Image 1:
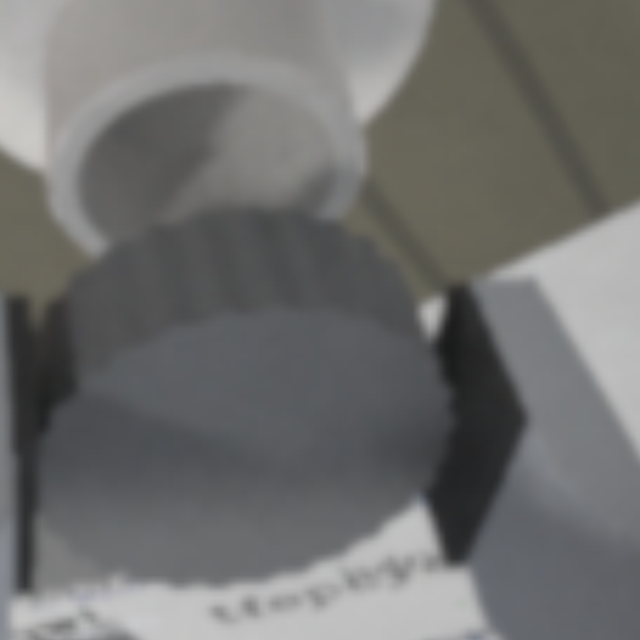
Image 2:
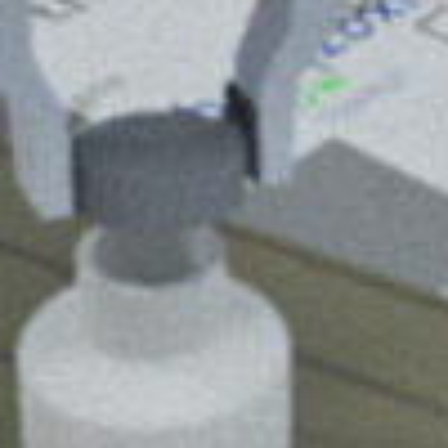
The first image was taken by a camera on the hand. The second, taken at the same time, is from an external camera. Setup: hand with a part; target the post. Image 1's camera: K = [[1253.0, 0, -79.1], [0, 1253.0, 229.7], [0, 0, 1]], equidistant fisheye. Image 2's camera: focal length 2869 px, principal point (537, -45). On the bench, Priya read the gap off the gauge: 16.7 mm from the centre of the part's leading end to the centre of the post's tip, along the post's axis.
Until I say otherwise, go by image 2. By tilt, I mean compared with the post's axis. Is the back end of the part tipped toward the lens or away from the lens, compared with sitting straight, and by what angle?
Away from the lens, 10°
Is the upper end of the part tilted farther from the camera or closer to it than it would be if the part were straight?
farther
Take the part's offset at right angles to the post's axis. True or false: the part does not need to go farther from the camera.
False
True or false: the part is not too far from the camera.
True
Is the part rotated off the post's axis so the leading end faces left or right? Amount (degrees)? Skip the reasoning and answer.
0 deg
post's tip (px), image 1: (208, 181)
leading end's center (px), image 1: (223, 364)
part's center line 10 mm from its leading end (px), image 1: (243, 451)
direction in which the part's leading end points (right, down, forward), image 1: [0.01, -0.63, 0.77]
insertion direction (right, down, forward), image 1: [0.05, -0.75, 0.66]
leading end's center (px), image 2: (158, 196)
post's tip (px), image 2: (151, 250)
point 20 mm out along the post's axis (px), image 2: (148, 168)
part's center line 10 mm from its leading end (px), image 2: (157, 150)
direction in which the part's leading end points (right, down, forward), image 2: [-0.02, 0.94, 0.34]
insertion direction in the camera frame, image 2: [-0.04, 0.87, 0.49]
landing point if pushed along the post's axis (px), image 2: (160, 264)
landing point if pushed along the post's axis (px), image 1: (205, 221)
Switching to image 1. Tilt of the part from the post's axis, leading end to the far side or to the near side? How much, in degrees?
far side, 9 deg
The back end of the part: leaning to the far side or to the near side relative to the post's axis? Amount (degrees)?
near side, 9 deg
